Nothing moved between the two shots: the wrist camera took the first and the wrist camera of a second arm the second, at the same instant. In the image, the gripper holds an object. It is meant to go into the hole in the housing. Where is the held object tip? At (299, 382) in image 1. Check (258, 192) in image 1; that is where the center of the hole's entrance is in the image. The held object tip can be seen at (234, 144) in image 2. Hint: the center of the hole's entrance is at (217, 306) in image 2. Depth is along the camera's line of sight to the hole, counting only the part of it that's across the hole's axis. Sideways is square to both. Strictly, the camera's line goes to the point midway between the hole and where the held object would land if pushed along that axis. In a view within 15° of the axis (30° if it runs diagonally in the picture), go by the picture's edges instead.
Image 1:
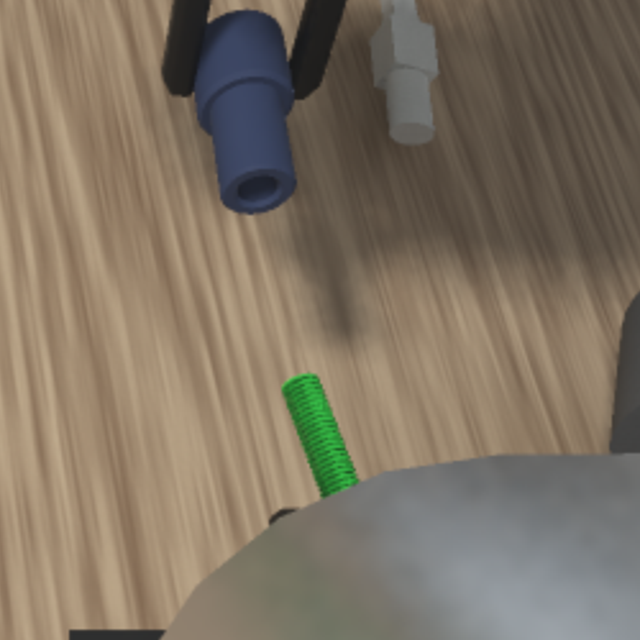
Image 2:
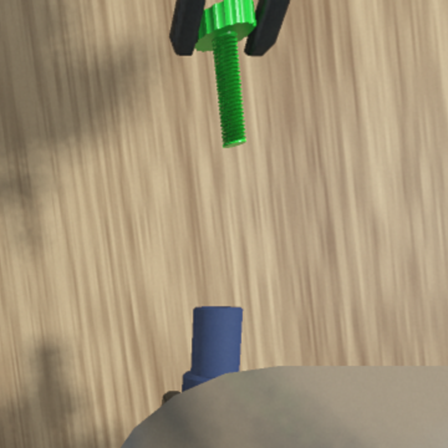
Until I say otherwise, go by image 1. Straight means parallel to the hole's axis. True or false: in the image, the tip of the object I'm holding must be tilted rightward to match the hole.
True
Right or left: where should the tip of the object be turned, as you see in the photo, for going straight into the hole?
right
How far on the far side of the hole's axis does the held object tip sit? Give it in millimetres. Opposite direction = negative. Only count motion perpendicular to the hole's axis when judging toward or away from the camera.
-3.4
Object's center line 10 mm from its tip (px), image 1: (332, 468)
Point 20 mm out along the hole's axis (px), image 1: (280, 336)
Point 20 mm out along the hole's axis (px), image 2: (223, 196)
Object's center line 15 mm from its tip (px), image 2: (225, 50)
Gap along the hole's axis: 27.9 mm
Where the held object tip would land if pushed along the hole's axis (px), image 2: (226, 307)
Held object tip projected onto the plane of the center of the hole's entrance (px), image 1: (265, 171)
